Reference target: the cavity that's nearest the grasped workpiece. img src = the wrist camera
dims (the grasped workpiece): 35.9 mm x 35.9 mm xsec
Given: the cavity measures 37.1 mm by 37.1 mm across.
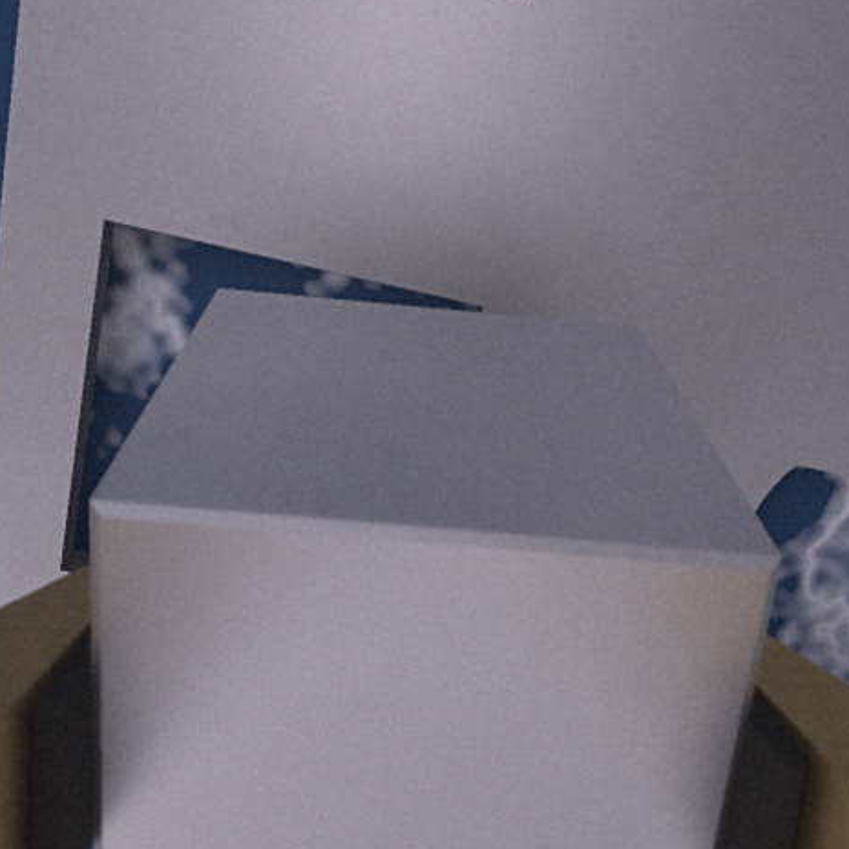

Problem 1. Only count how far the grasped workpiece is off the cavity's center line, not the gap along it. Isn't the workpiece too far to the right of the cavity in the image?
Yes

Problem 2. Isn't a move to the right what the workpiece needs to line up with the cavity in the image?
No

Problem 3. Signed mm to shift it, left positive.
15.0 mm

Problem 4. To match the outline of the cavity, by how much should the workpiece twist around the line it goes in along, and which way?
Clockwise, 8°.

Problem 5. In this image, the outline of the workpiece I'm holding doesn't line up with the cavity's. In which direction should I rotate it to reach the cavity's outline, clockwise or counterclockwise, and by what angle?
Clockwise, 8°.
